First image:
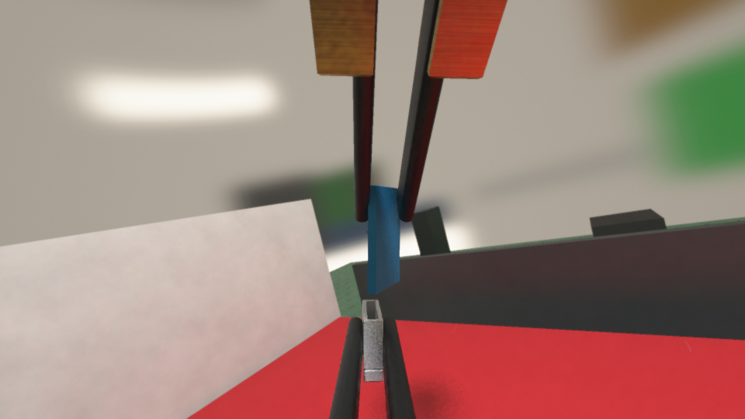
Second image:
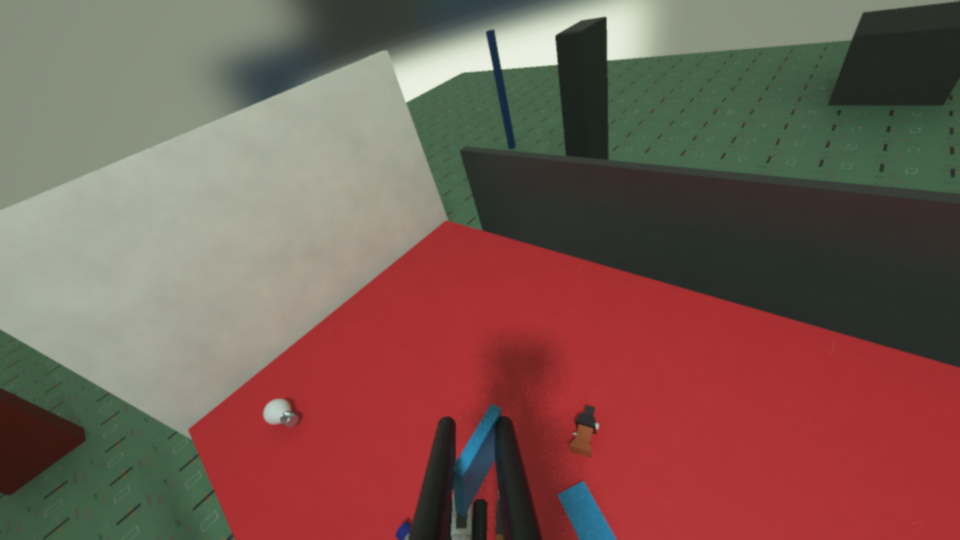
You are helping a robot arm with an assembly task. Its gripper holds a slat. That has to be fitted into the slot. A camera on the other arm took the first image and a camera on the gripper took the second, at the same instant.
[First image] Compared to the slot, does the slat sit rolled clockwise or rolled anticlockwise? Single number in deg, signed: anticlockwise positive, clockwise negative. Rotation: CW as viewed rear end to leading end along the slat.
-31
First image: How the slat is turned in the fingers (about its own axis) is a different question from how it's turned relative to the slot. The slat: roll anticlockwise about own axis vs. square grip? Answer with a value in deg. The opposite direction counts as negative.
-31
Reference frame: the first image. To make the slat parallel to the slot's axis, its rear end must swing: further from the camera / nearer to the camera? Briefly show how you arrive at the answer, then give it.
If it were straight, the slat would be seen about 76° from end-on
It's seen about 73° from end-on
Its rear end leans 76 - 73 = 3° nearer to the camera, so its leading end points further from the camera
Final answer: Further
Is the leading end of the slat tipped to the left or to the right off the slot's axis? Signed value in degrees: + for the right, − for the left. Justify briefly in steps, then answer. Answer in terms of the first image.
Leading end at (384, 286)
50 mm back along its center line: (385, 196)
If it were straight, that would be at (384, 196)
The difference has a component of 1.0 px to the right
At about 1.81 px/mm, that's 1.0 / 1.81 = 0.6 mm
Its rear end leans asin(0.6 / 50) = 1° that way, so its leading end points to the left
Final answer: -1
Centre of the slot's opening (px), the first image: (371, 308)
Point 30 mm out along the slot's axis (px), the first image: (371, 253)
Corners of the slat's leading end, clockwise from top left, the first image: (367, 293), (391, 279), (399, 281), (376, 295)
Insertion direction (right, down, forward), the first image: [0.00, 1.00, -0.03]
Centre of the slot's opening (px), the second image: (462, 493)
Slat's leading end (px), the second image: (476, 483)
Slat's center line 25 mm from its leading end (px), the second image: (477, 465)
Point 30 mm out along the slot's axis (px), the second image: (460, 468)
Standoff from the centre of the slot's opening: 11.8 mm
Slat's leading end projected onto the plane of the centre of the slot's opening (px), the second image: (476, 492)
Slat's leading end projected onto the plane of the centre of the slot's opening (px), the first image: (384, 308)
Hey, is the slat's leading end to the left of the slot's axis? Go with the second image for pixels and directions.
No
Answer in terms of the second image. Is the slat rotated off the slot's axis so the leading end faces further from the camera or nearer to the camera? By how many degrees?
3° further
